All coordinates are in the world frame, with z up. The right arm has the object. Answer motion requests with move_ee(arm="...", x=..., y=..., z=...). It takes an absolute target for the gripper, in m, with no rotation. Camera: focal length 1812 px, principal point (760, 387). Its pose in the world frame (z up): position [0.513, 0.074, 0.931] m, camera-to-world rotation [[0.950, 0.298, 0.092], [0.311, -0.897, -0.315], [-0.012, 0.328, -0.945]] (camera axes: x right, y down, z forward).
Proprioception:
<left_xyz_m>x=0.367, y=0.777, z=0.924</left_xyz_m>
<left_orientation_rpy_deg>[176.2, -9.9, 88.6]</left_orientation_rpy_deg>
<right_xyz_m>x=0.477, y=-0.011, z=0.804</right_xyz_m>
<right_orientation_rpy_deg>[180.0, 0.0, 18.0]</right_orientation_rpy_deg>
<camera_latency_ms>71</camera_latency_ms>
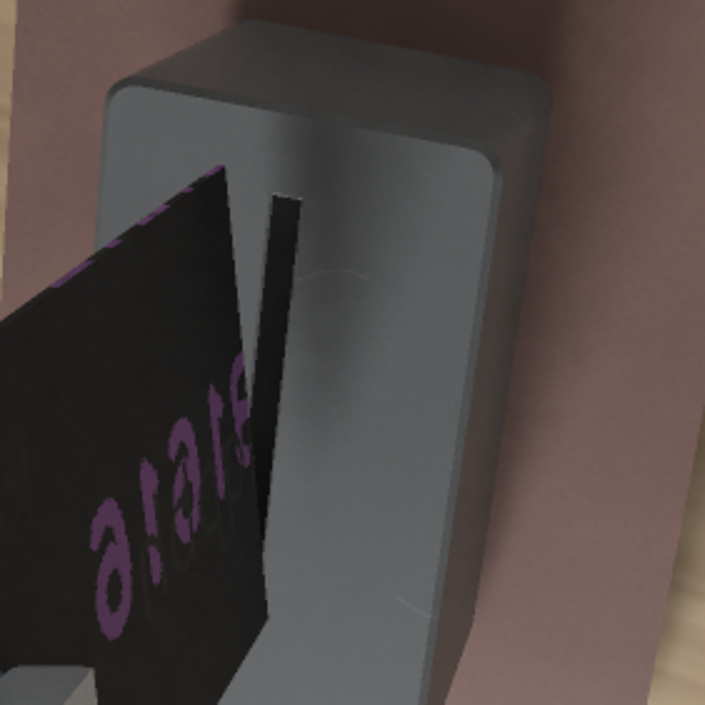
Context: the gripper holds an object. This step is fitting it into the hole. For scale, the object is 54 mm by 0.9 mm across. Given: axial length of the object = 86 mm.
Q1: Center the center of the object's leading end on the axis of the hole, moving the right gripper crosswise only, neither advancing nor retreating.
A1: move_ee(arm="right", x=0.478, y=-0.018, z=0.804)
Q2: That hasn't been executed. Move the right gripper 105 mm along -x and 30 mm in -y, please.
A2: move_ee(arm="right", x=0.372, y=-0.041, z=0.804)
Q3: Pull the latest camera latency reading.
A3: 71 ms
